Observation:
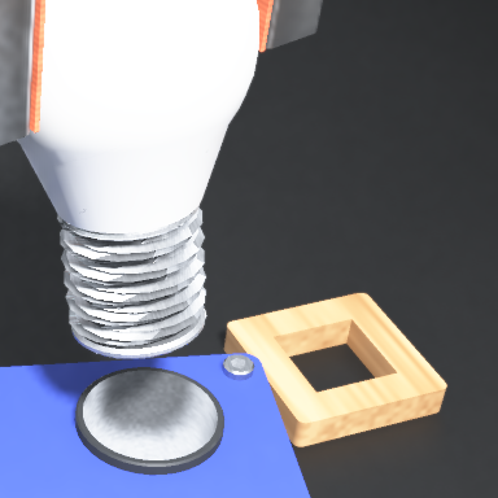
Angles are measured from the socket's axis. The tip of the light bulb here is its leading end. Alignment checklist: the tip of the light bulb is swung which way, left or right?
right

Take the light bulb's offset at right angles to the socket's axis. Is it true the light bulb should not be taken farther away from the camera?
No

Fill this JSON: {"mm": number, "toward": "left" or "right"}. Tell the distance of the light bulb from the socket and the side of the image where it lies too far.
{"mm": 4.0, "toward": "left"}

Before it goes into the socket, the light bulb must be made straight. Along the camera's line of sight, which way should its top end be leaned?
Toward the camera
